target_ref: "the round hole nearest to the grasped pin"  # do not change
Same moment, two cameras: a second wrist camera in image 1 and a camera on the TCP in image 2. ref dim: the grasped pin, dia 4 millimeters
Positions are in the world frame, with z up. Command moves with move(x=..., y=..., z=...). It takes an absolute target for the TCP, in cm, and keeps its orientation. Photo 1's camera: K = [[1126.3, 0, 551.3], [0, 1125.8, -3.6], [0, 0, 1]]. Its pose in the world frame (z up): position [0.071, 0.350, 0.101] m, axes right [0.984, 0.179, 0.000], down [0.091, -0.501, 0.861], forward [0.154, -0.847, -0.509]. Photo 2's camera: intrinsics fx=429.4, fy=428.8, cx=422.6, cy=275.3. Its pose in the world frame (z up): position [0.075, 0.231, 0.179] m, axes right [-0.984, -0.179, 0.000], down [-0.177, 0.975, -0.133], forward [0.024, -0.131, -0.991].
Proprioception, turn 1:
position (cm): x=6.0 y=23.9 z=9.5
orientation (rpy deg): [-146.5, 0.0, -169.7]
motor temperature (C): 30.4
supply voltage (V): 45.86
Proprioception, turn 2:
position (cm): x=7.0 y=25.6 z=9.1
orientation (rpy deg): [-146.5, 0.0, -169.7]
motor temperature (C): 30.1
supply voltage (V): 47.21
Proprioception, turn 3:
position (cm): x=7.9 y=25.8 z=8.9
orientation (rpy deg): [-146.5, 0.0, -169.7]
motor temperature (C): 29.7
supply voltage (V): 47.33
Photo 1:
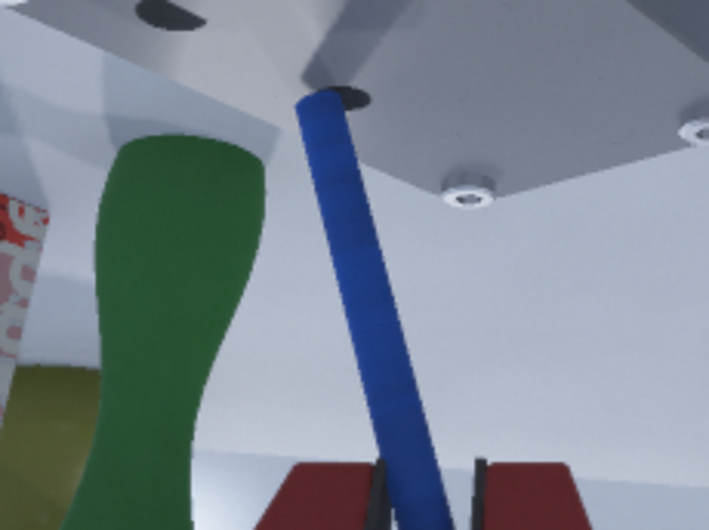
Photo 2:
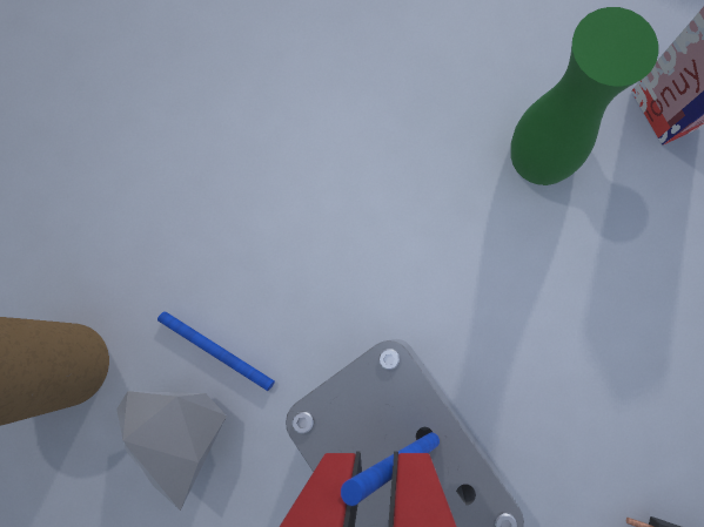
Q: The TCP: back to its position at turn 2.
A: move(x=7.0, y=25.6, z=9.1)
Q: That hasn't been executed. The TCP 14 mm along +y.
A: move(x=7.9, y=27.2, z=8.9)
